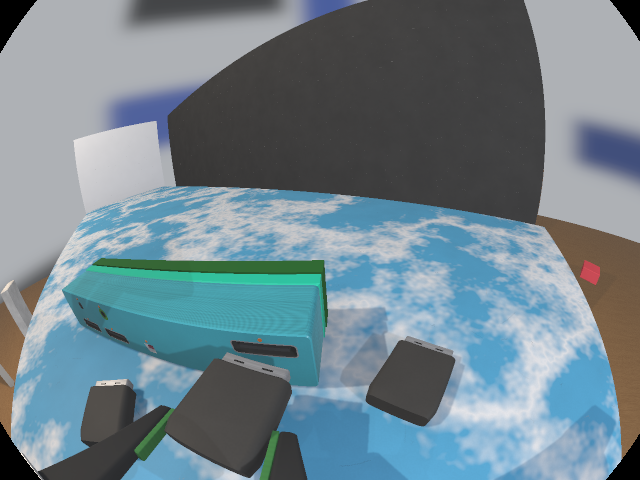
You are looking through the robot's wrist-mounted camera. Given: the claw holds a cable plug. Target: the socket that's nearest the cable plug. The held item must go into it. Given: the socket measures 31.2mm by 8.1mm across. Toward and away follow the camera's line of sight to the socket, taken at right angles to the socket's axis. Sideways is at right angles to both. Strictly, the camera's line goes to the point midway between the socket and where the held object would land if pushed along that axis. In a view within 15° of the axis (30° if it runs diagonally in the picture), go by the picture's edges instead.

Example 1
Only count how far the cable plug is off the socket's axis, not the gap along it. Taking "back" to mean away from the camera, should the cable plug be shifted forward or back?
forward

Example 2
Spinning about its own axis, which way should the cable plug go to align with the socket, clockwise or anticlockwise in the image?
It should go anticlockwise.

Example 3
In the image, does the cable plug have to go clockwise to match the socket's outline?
No.

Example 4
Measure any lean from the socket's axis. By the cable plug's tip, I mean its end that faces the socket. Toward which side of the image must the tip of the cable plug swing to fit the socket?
Left

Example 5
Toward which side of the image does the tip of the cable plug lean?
Right
